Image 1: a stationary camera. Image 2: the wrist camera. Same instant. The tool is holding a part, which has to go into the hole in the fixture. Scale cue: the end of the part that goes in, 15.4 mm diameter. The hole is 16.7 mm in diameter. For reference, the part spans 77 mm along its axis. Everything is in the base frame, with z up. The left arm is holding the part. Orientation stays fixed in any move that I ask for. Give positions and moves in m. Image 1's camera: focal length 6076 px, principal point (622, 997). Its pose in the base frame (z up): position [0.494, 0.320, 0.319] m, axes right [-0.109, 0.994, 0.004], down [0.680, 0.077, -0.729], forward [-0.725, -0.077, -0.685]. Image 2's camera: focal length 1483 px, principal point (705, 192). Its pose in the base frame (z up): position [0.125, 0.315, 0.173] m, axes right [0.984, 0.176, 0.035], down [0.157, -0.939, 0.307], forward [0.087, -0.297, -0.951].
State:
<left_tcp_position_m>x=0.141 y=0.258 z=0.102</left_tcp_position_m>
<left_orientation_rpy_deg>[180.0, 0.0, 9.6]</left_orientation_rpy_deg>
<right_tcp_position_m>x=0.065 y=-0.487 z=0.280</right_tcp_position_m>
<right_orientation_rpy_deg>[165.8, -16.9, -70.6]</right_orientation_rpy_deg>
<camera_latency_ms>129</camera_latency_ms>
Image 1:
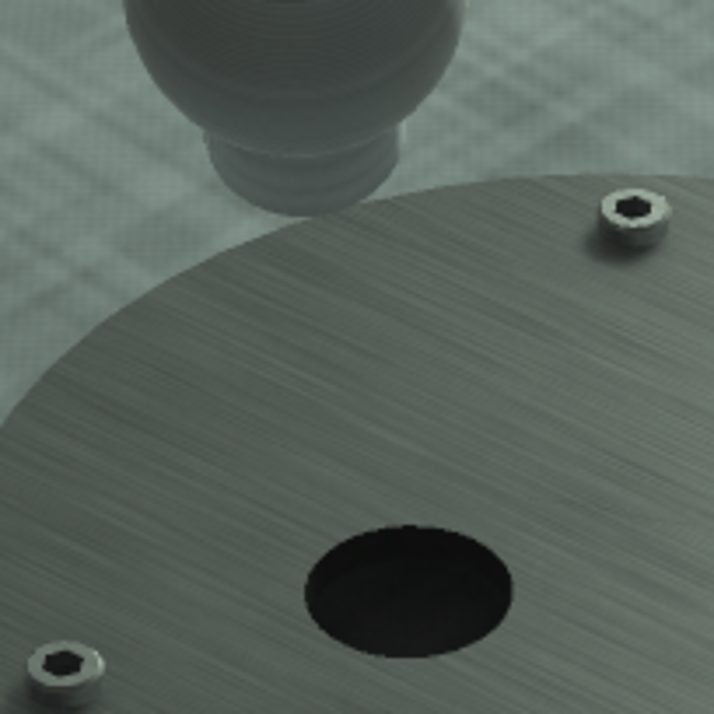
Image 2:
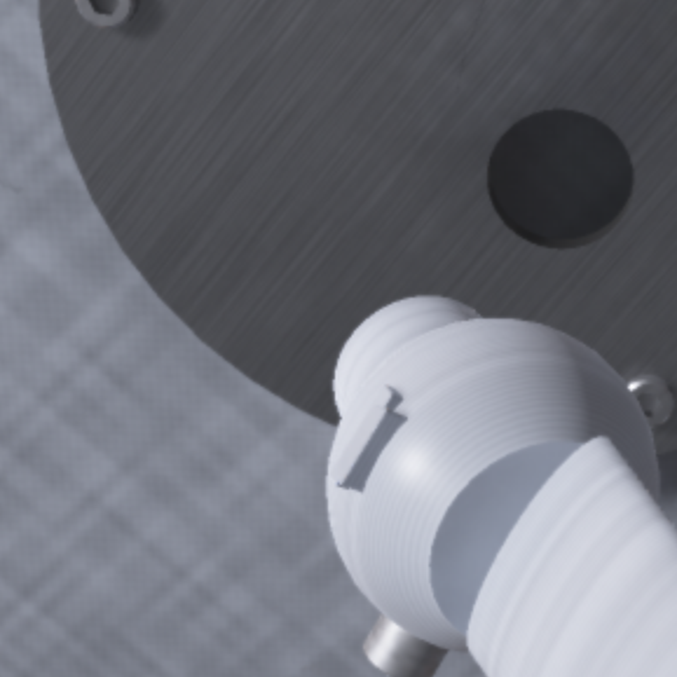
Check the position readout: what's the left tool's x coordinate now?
0.141 m
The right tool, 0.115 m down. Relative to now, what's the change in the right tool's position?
x=0.000 y=0.000 z=-0.115
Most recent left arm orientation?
[180.0, 0.0, 9.6]
